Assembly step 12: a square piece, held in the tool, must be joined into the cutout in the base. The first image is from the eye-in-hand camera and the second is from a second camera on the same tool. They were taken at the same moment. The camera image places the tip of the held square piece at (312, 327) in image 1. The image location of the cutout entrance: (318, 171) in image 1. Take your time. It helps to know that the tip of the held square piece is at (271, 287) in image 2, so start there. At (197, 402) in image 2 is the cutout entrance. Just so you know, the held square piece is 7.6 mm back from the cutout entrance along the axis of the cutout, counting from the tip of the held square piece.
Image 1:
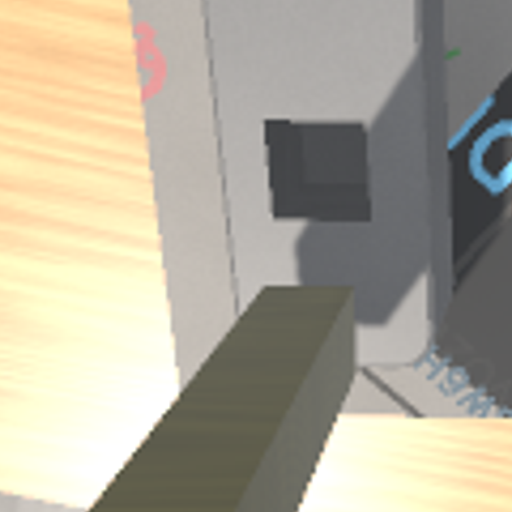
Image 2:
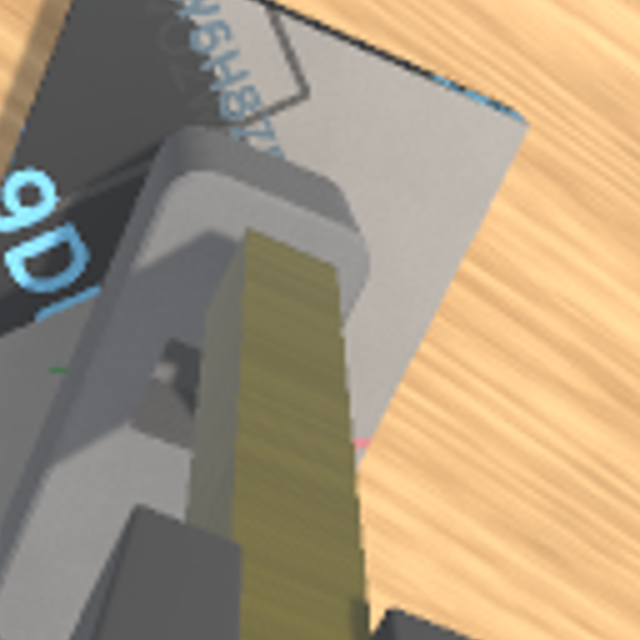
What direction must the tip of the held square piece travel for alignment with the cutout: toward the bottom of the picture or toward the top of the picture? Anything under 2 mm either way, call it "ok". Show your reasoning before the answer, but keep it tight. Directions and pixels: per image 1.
Tip at (312, 327), cutout at (318, 171)
Gap along the axis ≈ 7.6 mm
Pushed straight in, it lands at (322, 311)
Its miss has a component of 140.3 px toward the bottom of the picture
Scale that way ≈ 6.35 px/mm
Offset = 140.3 / 6.35 = 22.1 mm
So: up

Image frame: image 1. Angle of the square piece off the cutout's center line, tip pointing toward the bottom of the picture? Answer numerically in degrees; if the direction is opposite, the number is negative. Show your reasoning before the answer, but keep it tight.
Tip at (312, 327)
50 mm back along its center line: (243, 445)
If it were straight, that would be at (220, 472)
The difference has a component of 26.5 px toward the top of the picture
At about 7.75 px/mm, that's 26.5 / 7.75 = 3.4 mm
Its tail end leans asin(3.4 / 50) = 4° that way, so its tip points toward the bottom of the picture
So: 4

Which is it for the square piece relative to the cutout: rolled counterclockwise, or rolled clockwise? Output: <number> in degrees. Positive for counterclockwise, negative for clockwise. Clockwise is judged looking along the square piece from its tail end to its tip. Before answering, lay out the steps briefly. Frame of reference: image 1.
Across its tip, its midline runs from (271, 327) to (352, 328)
Matched to the cutout, that would run from (271, 328) to (352, 327)
So it's rolled about 1° clockwise
So: -1

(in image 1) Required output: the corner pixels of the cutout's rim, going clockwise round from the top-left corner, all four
(263, 120), (365, 121), (371, 221), (272, 220)

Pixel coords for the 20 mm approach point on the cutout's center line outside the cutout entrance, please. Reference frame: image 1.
(287, 206)

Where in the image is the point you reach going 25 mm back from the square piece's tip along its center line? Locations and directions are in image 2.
(270, 364)

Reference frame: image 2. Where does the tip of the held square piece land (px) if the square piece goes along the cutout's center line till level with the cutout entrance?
(266, 269)
